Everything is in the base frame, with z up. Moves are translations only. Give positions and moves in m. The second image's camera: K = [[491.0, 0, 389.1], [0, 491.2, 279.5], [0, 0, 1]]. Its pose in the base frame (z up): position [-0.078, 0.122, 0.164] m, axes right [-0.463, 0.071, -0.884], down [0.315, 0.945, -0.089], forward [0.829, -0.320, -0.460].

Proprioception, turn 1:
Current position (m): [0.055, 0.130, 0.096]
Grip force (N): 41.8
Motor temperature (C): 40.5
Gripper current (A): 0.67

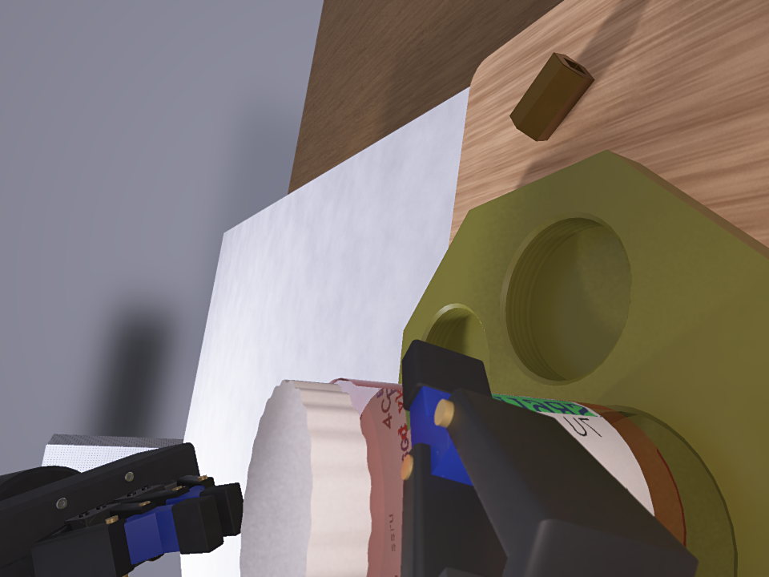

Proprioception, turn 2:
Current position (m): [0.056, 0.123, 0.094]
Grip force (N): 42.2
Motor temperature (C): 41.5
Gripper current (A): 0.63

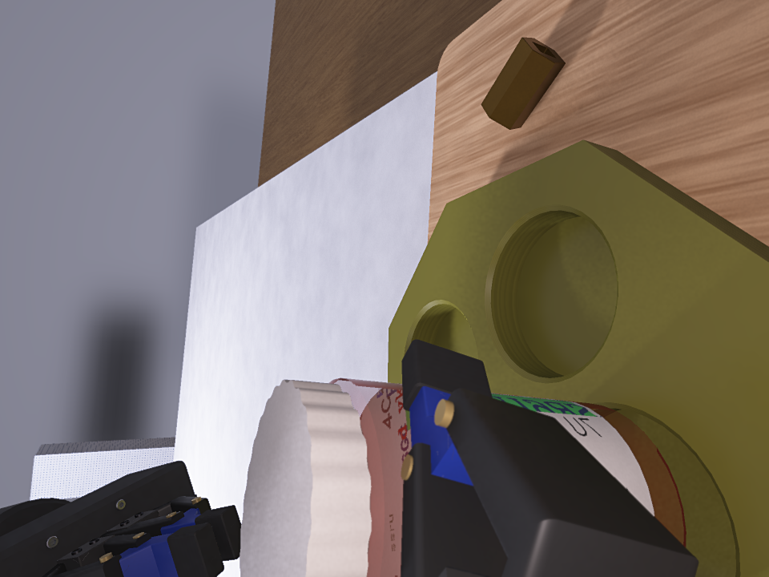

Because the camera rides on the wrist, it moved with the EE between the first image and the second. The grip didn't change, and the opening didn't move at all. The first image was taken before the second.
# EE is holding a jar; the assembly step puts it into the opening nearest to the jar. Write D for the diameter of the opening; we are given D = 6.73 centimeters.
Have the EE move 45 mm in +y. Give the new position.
[0.056, 0.168, 0.094]
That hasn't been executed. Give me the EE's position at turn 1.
[0.055, 0.130, 0.096]
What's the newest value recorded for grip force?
42.2 N
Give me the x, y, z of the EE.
[0.056, 0.123, 0.094]
